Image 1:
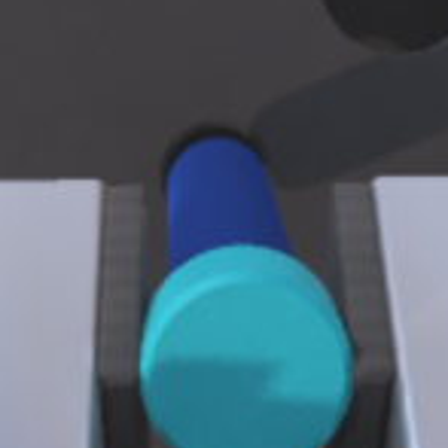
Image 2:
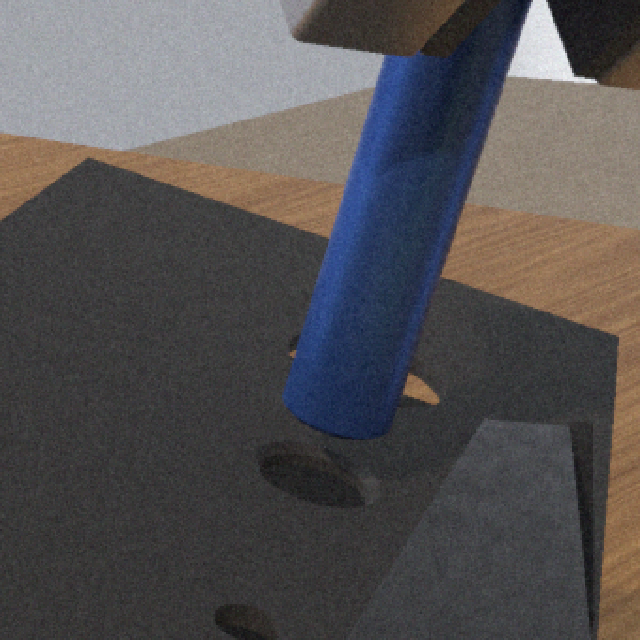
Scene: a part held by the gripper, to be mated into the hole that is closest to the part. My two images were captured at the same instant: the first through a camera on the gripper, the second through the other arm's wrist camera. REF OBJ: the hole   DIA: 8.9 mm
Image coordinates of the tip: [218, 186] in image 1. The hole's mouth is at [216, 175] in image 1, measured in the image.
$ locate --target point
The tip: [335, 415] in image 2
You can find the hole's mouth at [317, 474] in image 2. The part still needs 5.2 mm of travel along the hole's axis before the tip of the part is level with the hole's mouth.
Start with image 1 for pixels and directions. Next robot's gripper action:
It's lined up and straight, so push it straight in.
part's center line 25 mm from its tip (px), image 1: [228, 254]
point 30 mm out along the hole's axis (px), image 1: [228, 251]
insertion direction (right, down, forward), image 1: [-0.03, -0.13, 0.99]
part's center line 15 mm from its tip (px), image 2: [391, 237]
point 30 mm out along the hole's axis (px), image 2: [430, 111]
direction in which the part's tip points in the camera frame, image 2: [-0.30, 0.87, 0.40]
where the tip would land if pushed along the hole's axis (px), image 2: [317, 474]
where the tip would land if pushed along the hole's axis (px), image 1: [216, 175]
